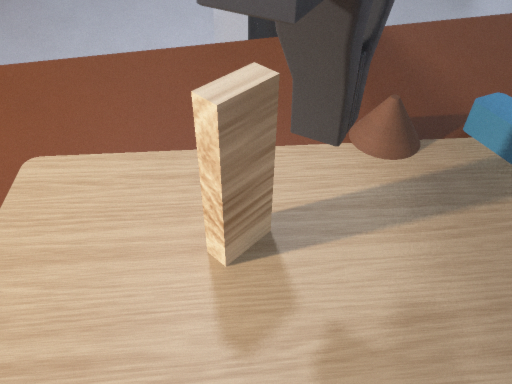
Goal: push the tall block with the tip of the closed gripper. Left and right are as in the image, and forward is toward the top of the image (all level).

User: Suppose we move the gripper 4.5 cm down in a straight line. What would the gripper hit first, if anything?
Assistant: Nothing
